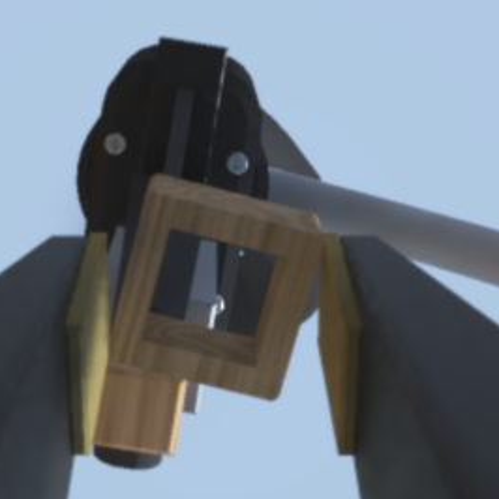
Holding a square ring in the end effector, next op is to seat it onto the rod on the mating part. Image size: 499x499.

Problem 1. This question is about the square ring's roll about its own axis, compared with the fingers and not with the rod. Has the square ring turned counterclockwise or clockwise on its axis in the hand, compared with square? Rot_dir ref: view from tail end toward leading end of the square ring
Clockwise
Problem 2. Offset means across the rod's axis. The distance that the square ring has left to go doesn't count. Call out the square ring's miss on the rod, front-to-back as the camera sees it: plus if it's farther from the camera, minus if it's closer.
-23 mm
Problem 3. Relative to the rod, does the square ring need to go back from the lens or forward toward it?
Back from the lens, 23 mm.
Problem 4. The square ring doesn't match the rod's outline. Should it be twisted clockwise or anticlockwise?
anticlockwise
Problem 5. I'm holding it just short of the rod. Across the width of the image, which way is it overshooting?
To the right.
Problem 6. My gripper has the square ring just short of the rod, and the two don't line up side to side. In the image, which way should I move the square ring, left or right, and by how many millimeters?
Left, 8 mm
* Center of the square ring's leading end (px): (214, 273)
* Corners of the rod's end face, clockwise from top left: (107, 373), (180, 384), (169, 452), (97, 441)
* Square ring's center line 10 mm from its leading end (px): (214, 296)
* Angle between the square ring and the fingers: 5°
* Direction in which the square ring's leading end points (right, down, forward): [0.01, -0.29, 0.96]
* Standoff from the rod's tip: 8 mm
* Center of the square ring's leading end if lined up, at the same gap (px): (135, 434)
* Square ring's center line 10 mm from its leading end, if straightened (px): (214, 294)
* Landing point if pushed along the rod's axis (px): (214, 258)
